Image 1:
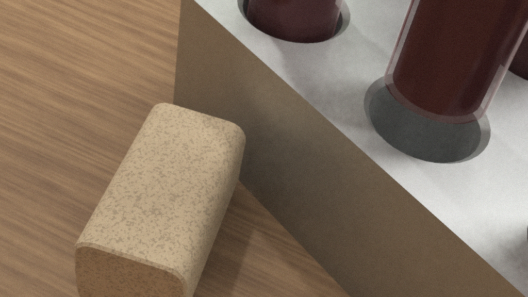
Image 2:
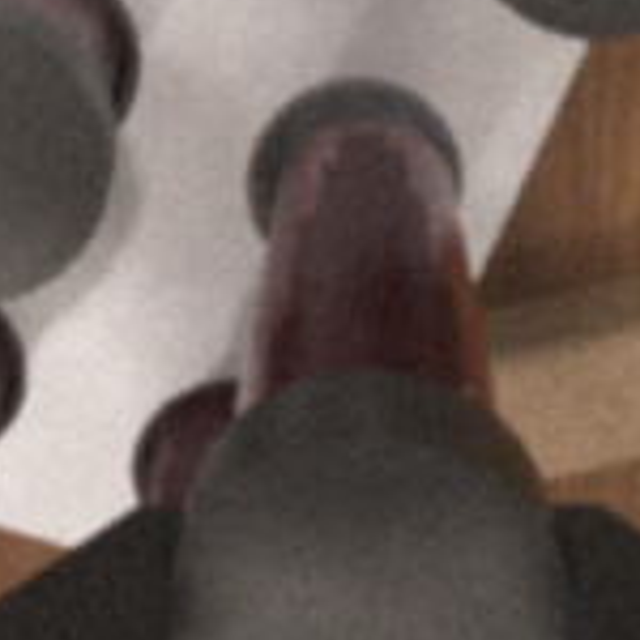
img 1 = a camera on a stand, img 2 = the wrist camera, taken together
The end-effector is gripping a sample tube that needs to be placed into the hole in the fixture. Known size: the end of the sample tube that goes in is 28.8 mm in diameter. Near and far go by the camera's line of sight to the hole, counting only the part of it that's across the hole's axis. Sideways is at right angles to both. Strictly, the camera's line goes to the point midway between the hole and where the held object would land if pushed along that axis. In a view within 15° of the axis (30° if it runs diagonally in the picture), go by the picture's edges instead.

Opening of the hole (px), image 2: (355, 185)
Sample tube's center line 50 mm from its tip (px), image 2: (366, 327)

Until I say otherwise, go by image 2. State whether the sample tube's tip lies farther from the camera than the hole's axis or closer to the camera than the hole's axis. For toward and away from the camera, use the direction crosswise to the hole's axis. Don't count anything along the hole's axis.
Farther

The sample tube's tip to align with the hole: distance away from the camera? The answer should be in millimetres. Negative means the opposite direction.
-1
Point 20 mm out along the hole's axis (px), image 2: (369, 222)
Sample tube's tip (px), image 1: (434, 92)
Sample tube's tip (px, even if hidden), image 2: (366, 204)

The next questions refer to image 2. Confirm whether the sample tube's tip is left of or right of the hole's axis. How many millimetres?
Right, 1 mm
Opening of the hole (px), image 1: (427, 114)
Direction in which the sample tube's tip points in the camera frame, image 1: [-0.18, 0.74, 0.64]
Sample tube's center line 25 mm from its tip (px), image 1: (468, 12)
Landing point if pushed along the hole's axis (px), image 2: (360, 189)
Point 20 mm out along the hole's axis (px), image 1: (451, 60)

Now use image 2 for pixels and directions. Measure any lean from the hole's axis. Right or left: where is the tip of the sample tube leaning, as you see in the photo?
right
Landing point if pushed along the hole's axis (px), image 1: (424, 115)
